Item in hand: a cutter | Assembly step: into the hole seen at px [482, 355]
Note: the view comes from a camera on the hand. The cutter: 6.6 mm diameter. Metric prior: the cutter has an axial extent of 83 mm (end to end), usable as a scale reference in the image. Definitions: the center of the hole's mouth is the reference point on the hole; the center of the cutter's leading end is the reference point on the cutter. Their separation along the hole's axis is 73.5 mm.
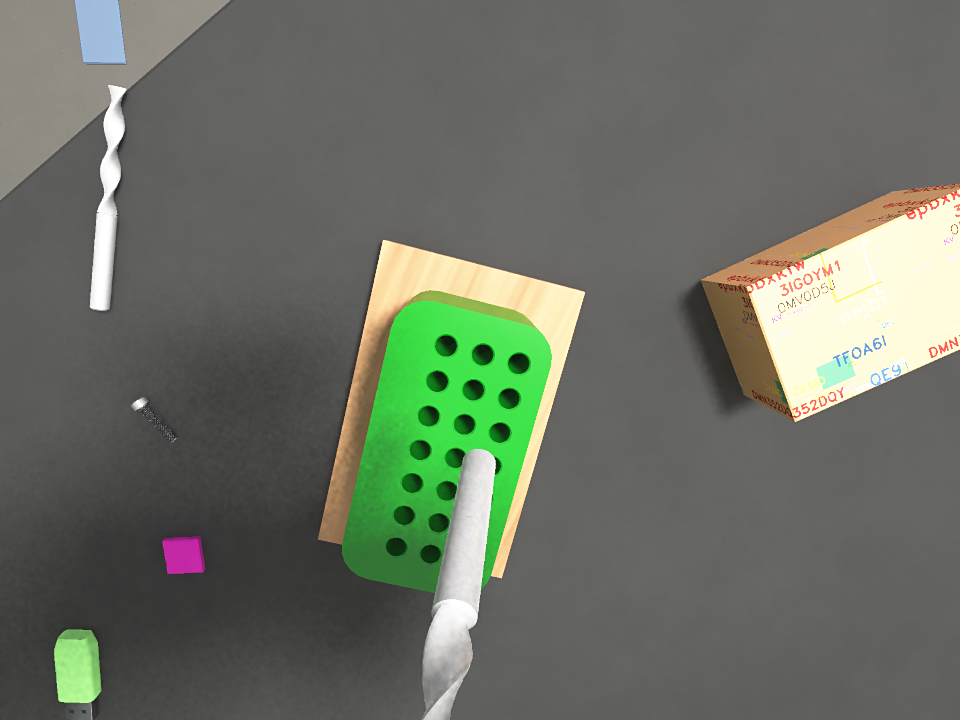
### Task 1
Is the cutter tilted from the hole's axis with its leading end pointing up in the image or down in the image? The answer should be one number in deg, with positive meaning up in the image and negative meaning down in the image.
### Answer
14.9

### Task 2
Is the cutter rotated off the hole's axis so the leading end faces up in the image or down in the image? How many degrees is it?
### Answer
Up, 14.9 degrees

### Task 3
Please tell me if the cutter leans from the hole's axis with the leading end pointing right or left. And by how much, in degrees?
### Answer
Right, 7.6 degrees

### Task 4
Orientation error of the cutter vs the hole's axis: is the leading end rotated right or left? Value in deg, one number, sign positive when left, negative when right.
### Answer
-7.6
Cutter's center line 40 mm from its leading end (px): x=450, y=637
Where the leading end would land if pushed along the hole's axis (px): x=471, y=375
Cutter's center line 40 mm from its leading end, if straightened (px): x=490, y=576
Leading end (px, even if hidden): x=479, y=460

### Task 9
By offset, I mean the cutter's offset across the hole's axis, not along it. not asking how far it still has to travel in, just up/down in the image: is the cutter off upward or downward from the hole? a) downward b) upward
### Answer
a

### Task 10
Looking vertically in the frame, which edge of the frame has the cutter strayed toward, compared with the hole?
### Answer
The bottom edge
